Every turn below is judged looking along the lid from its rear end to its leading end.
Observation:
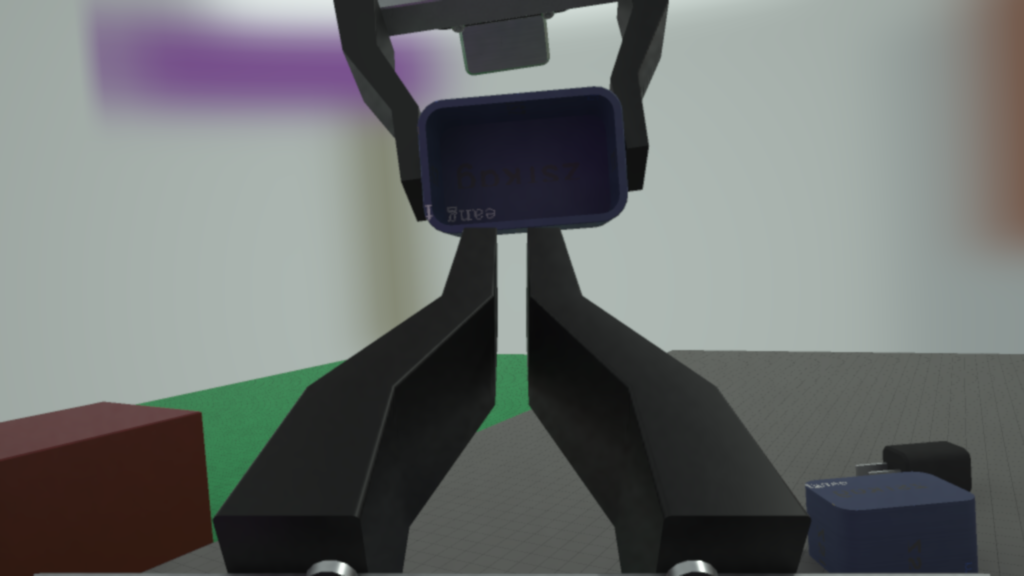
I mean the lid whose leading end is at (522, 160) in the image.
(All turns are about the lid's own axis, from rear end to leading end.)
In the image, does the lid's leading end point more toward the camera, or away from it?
Toward
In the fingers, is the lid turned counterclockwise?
Yes
